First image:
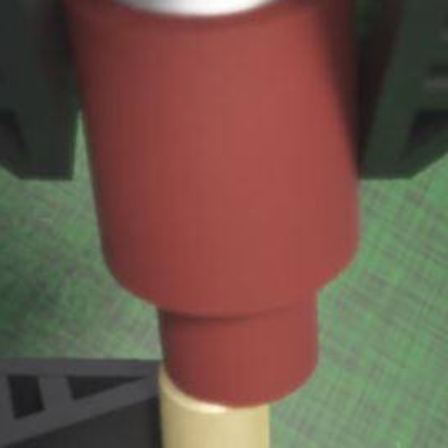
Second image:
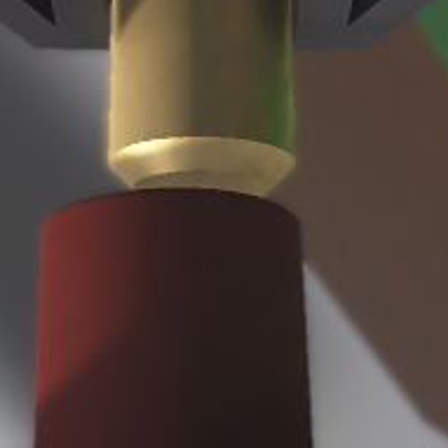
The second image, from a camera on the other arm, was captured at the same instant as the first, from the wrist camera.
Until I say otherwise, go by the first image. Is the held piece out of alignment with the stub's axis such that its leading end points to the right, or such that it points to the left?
right
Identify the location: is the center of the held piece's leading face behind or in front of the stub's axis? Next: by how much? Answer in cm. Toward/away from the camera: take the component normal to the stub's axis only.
in front, 0.10 cm
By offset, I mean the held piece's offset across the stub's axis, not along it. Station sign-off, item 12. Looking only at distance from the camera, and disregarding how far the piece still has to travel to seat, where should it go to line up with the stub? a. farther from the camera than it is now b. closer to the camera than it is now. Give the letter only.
a
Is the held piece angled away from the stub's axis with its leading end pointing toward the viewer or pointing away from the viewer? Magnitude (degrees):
toward, 0.2 deg
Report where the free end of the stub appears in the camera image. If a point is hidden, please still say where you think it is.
[213, 359]
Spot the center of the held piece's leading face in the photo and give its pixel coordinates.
[241, 352]
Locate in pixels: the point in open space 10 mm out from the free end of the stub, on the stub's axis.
[211, 280]
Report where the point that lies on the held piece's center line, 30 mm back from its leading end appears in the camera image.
[218, 88]
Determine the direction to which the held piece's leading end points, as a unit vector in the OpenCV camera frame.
[0.08, 0.91, 0.41]
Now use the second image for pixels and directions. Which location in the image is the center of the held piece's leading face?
[171, 226]
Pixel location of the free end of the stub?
[201, 189]
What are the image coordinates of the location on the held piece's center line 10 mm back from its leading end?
[173, 398]
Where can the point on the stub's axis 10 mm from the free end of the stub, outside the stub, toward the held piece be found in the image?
[201, 363]
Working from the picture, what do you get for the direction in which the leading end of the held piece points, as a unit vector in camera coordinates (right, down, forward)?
[-0.02, -0.87, 0.50]
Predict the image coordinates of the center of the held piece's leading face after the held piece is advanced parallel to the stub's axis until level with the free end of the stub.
[172, 199]
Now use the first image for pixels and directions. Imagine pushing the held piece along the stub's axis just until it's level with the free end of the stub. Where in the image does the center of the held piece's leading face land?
[241, 365]
